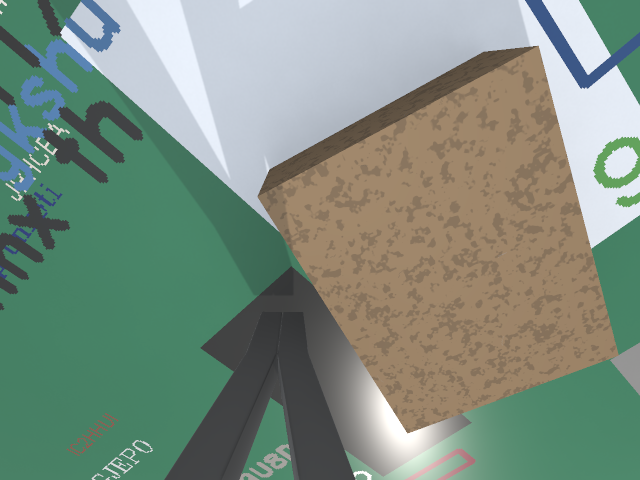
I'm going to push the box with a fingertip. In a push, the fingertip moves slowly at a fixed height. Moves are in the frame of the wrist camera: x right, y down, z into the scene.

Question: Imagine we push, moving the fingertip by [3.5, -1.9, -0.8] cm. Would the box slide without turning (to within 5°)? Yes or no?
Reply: Yes
